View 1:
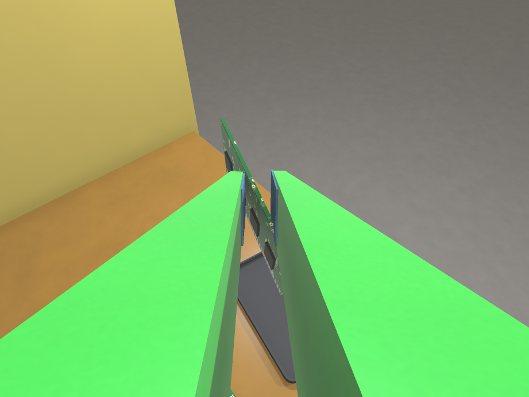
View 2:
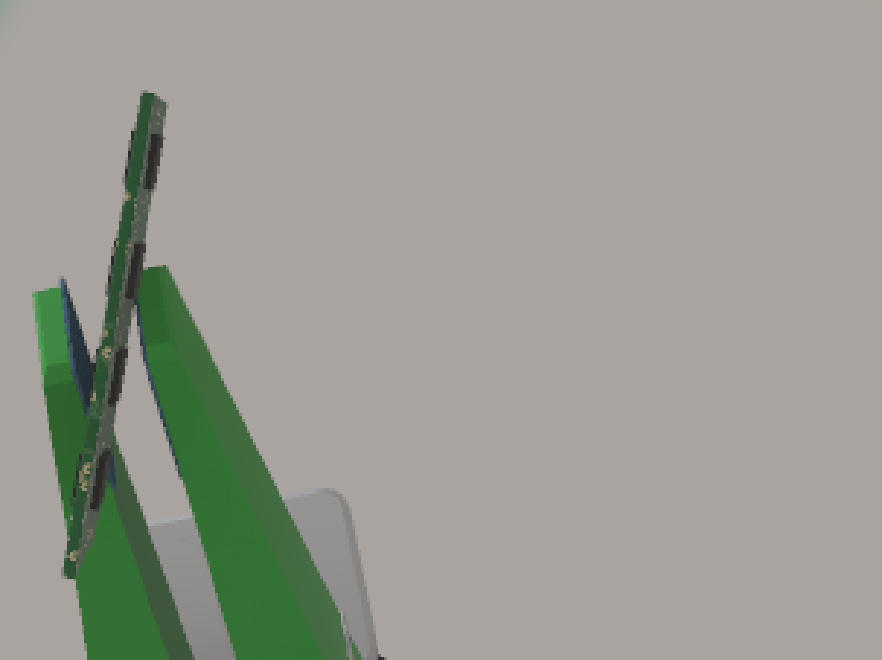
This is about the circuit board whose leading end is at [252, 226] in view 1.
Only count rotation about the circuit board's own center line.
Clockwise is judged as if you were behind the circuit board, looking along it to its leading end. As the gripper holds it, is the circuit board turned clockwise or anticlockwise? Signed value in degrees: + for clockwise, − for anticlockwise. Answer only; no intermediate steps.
-22
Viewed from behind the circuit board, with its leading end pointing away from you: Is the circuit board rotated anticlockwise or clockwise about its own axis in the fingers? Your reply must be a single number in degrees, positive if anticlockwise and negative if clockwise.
22
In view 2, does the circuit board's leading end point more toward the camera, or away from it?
toward
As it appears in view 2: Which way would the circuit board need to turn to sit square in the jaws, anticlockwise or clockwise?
anticlockwise
